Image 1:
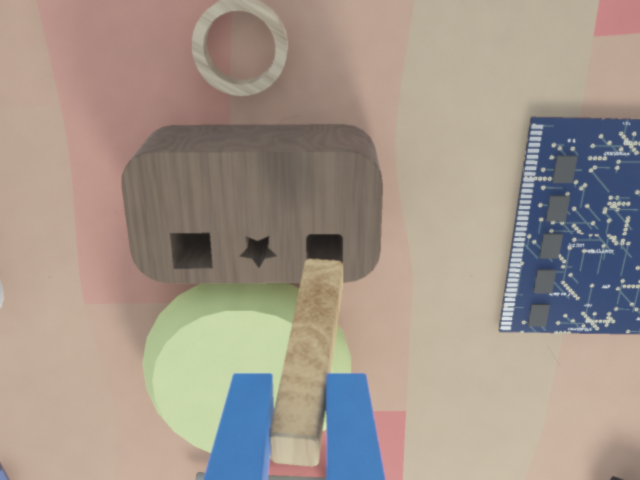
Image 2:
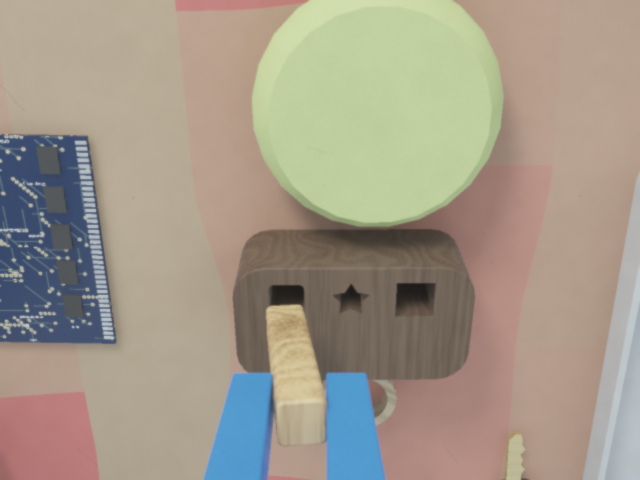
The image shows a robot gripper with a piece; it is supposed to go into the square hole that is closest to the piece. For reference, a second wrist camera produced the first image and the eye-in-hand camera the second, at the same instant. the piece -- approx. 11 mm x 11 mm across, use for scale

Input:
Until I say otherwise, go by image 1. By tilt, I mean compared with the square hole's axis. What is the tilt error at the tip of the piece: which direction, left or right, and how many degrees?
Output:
Right, 7°
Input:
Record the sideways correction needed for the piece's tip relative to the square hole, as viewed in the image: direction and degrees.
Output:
Left, 7°
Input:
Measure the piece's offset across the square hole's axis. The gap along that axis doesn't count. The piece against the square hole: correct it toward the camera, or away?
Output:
toward the camera
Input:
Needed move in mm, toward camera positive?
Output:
0.7 mm
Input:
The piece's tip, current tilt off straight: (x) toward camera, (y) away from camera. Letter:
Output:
x
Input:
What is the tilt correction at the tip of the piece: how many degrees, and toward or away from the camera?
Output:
12° away from the camera
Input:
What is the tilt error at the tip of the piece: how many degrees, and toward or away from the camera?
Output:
12° toward the camera
